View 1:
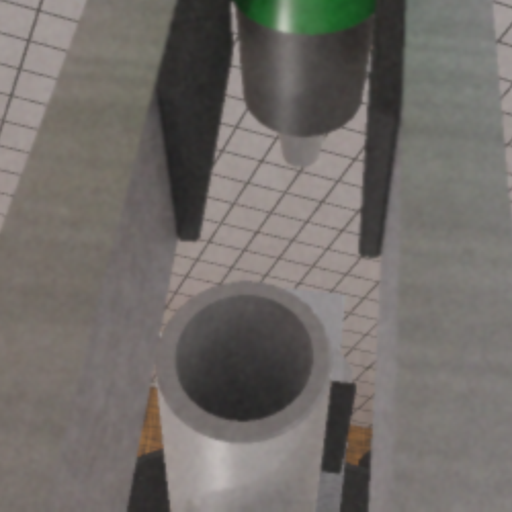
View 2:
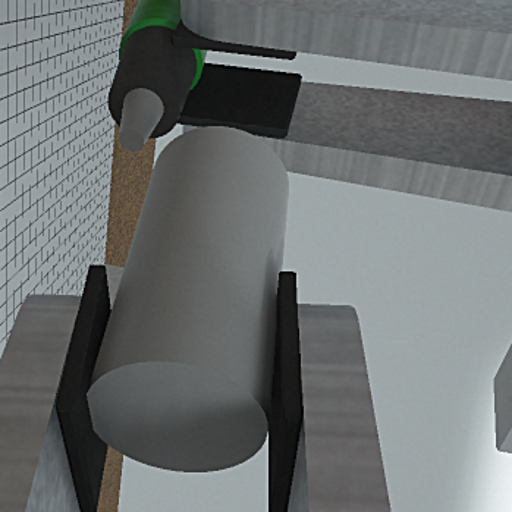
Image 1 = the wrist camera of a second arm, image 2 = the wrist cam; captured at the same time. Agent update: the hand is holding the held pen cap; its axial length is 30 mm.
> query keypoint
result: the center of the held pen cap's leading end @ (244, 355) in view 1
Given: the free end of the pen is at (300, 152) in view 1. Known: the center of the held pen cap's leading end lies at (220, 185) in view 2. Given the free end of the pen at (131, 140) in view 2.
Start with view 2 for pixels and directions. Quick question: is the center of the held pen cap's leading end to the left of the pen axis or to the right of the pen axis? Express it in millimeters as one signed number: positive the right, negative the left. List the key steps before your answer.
Leading end at (220, 185), pen at (131, 140)
Gap along the axis ≈ 11.1 mm
Pushed straight on, it lands at (233, 125)
Its miss has a component of 93.6 px to the right
Scale that way ≈ 8.72 px/mm
Offset = 93.6 / 8.72 = 10.7 mm
Answer: 10.7

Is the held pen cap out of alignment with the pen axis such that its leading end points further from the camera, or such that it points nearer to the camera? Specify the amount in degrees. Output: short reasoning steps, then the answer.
Leading end at (220, 185)
30 mm back along its center line: (175, 420)
If it were straight, that would be at (170, 423)
The difference has a component of 4.4 px nearer to the camera
At about 7.42 px/mm, that's 4.4 / 7.42 = 0.6 mm
Its back end leans asin(0.6 / 30) = 1° that way, so its leading end points further from the camera
Answer: Further, 1°

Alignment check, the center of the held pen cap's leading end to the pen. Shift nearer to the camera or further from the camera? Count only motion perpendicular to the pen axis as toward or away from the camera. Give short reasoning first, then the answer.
View 2: leading end at (220, 185), pen at (131, 140)
View 1: leading end at (244, 355), pen at (300, 152)
Let g be the gap along the axis, d the offset away from view 2's camera, and s the offset to the right in view 2
s ≈ 10.7 mm
In view 2 it looks 0.8 mm out along the axis: 0.59 g + 0.8 d - 0.08 s = 0.8
In view 1 it looks 16.1 mm out along the axis: 0.64 g - 0.15 d + 0.76 s = 16.1
Solving: g = 11.0 mm, d = -6.1 mm
Answer: Further

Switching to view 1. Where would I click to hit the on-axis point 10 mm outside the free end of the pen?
(298, 226)

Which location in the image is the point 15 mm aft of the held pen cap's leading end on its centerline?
(243, 442)

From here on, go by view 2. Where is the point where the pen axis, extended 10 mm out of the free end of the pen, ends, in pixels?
(112, 192)

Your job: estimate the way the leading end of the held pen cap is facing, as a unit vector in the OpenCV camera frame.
[0.14, -0.75, 0.65]

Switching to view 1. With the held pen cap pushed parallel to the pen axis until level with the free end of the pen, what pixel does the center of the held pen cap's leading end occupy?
(242, 277)
